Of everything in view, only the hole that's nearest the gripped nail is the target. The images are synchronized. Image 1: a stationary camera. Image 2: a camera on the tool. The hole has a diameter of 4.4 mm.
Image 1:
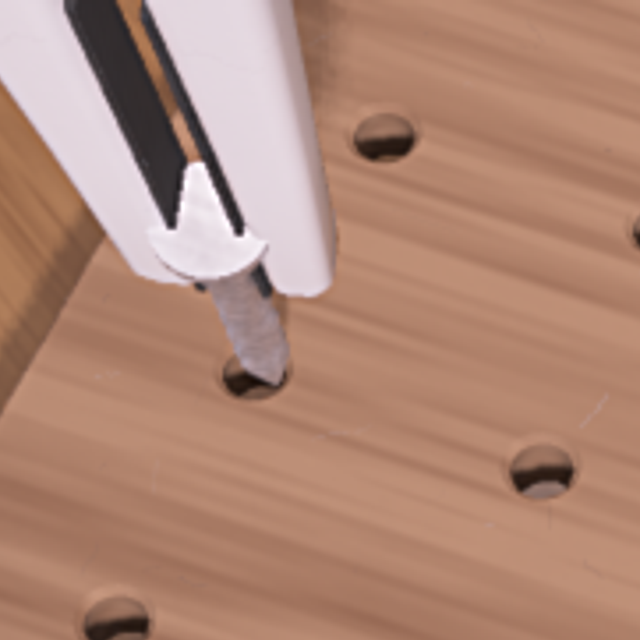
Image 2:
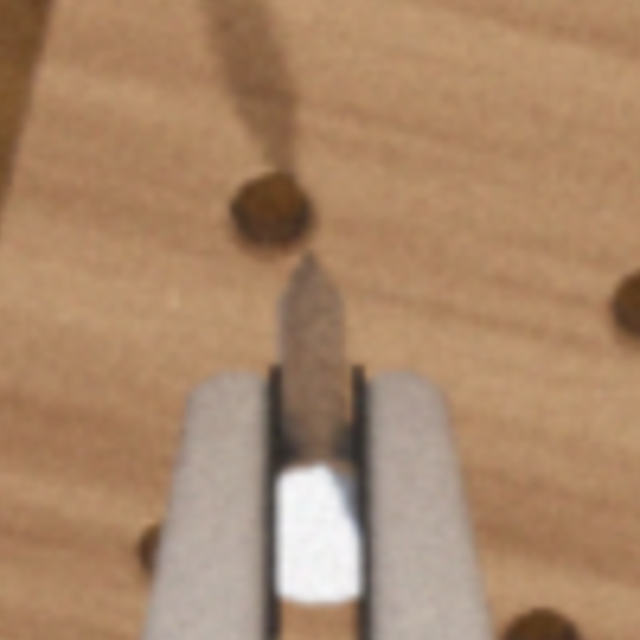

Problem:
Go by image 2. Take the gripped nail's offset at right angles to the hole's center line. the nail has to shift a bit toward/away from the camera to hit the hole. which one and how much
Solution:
toward, 1.7 mm

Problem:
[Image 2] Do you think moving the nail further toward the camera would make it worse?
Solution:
No

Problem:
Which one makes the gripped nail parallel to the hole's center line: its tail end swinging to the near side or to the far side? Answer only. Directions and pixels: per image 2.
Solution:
Near side

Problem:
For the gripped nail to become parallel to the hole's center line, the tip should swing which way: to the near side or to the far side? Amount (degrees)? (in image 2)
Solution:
Far side, 12°

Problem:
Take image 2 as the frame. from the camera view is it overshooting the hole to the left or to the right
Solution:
to the right

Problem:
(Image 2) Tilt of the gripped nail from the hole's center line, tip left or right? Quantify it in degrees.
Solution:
Left, 1°

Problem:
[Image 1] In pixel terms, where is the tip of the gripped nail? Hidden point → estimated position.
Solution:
(276, 381)

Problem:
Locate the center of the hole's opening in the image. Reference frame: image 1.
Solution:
(253, 368)

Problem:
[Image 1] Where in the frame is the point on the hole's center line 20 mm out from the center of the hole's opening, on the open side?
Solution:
(206, 191)

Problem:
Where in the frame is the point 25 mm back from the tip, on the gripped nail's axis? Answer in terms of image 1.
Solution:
(212, 226)

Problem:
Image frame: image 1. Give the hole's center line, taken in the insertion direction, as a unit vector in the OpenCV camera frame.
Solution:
[-0.03, 0.41, 0.91]

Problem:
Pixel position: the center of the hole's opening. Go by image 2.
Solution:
(270, 214)

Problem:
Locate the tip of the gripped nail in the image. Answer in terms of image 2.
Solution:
(309, 253)

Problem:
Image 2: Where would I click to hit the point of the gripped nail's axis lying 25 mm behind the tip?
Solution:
(319, 523)

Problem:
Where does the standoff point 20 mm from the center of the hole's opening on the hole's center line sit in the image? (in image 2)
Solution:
(266, 349)

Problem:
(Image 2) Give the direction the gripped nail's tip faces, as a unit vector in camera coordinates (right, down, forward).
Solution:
[0.08, -0.53, 0.84]

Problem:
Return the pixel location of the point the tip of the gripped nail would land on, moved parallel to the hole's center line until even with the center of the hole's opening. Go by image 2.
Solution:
(309, 244)

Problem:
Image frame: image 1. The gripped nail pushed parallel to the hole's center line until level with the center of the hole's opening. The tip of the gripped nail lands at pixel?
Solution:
(279, 392)
